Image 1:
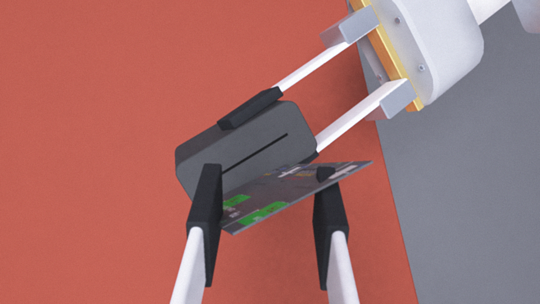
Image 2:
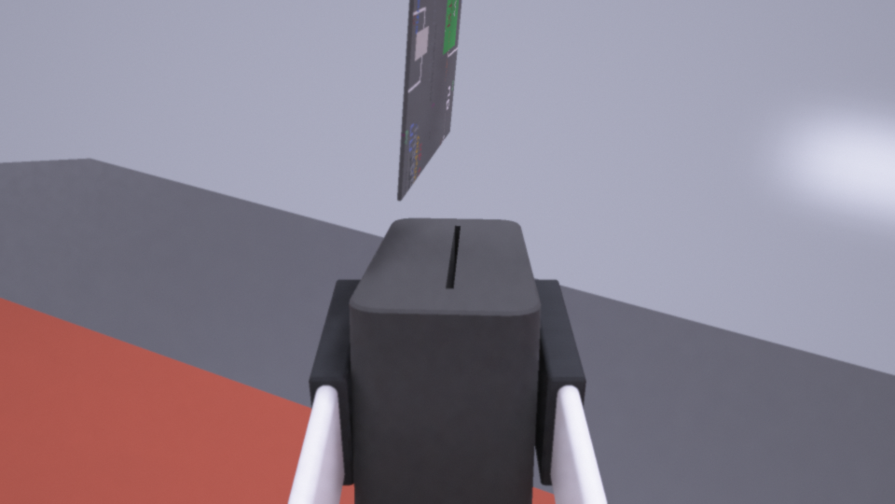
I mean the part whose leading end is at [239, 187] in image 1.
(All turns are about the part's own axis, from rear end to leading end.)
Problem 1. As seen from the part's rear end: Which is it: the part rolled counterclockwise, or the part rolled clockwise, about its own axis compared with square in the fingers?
Counterclockwise
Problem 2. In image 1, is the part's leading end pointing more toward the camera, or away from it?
Away
